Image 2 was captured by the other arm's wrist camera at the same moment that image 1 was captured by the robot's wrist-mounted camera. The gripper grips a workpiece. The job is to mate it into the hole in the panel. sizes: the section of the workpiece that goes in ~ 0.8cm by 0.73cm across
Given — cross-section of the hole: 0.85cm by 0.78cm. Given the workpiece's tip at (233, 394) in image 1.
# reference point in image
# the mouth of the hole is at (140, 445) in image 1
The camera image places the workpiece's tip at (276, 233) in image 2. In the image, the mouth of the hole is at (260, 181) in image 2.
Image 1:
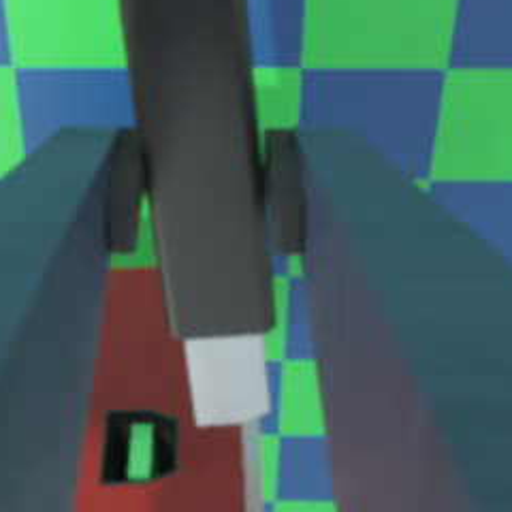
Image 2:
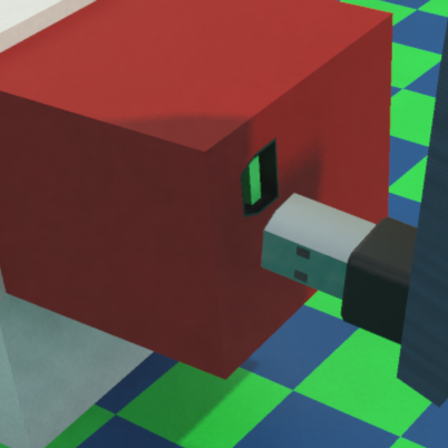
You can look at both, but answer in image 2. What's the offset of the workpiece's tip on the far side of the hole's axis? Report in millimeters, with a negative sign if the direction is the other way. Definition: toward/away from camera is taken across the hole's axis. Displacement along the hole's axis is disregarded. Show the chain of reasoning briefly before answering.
Image 2: tip at (276, 233), hole at (260, 181)
Image 1: tip at (233, 394), hole at (140, 445)
Let g be the gap along the axis, d the offset away from image 2's camera, and s the offset downward in image 2
s ≈ 5.6 mm
In image 2 it looks 3.7 mm out along the axis: 0.87 g + 0.5 d - 0.01 s = 3.7
In image 1 it looks 10.2 mm across the axis (right is positive): -0.68 d + 0.73 s = 10.2
Solving: g = 9.5 mm, d = -9.0 mm
So: -9.0

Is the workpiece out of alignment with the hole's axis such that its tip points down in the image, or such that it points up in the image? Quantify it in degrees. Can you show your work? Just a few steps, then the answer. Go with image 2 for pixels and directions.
Tip at (276, 233)
10 mm back along its center line: (347, 261)
If it were straight, that would be at (345, 255)
The difference has a component of 5.2 px down in the image
At about 8.36 px/mm, that's 5.2 / 8.36 = 0.6 mm
Its back end leans asin(0.6 / 10) = 3° that way, so its tip points up in the image
So: up, 3°

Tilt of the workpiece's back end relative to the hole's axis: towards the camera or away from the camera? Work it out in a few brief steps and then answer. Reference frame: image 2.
Tip at (276, 233)
10 mm back along its center line: (347, 261)
If it were straight, that would be at (345, 255)
The difference has a component of 4.1 px away from the camera
At about 3.51 px/mm, that's 4.1 / 3.51 = 1.2 mm
Its back end leans asin(1.2 / 10) = 7° that way, so its tip points towards the camera
So: away
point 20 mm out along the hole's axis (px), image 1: (123, 319)
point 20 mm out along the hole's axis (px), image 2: (392, 222)
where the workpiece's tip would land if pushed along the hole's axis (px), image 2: (213, 213)
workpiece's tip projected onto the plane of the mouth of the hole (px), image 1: (236, 451)
